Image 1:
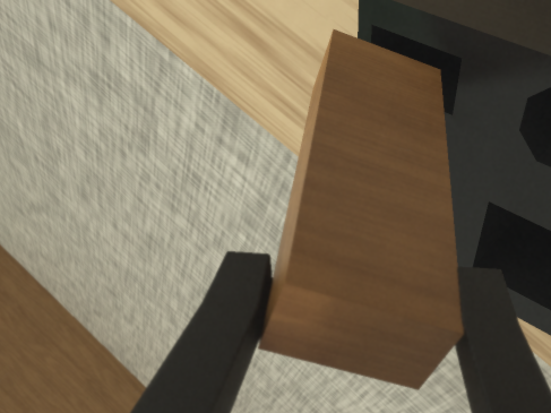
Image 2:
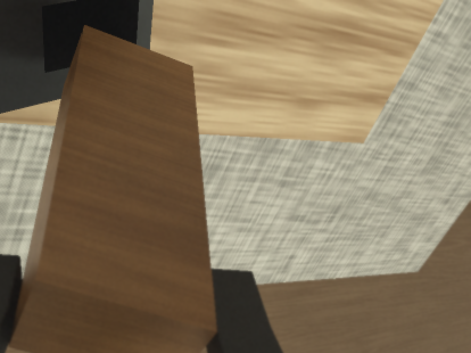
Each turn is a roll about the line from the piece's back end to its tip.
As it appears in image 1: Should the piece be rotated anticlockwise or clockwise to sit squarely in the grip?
Anticlockwise
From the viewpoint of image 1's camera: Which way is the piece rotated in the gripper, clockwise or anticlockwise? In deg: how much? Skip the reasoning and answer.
18° clockwise
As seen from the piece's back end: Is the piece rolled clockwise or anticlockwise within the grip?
Clockwise
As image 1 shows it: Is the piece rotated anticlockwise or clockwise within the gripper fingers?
Clockwise
